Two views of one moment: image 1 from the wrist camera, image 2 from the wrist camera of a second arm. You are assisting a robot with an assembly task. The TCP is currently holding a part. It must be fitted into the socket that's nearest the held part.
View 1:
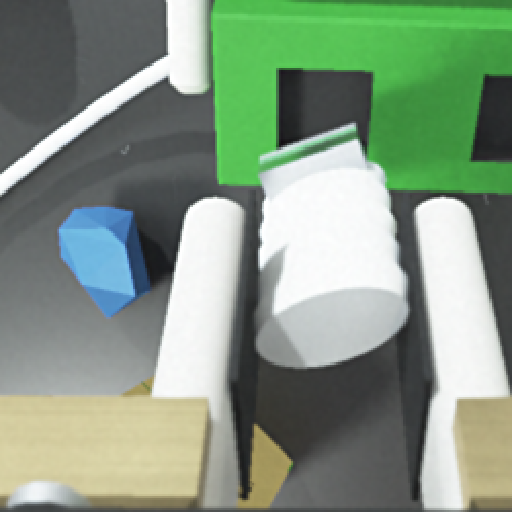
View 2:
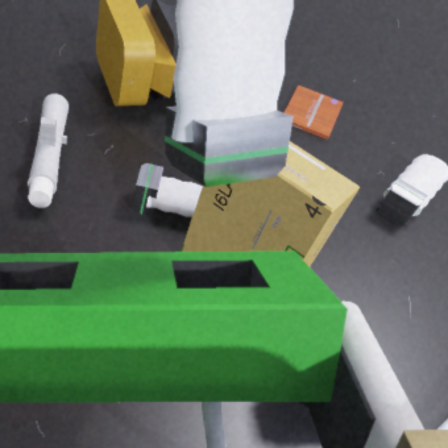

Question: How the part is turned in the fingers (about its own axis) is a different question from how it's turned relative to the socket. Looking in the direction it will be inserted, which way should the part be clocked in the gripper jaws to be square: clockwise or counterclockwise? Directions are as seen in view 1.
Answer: Clockwise
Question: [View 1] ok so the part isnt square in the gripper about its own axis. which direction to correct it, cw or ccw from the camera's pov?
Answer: cw
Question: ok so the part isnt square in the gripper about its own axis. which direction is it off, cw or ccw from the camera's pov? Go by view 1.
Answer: ccw
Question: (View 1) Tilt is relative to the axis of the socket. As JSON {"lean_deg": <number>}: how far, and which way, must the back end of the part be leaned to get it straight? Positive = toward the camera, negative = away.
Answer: {"lean_deg": -8}
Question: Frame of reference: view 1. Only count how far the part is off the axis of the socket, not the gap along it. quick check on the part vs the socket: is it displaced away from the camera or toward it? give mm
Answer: away from the camera, 2.4 mm
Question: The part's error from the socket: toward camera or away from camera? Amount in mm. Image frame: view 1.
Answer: Away from camera, 2.4 mm.
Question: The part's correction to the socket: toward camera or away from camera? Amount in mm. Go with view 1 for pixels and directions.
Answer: Toward camera, 2.4 mm.
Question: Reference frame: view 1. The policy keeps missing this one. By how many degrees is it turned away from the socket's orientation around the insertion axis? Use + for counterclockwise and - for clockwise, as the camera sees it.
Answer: 21°
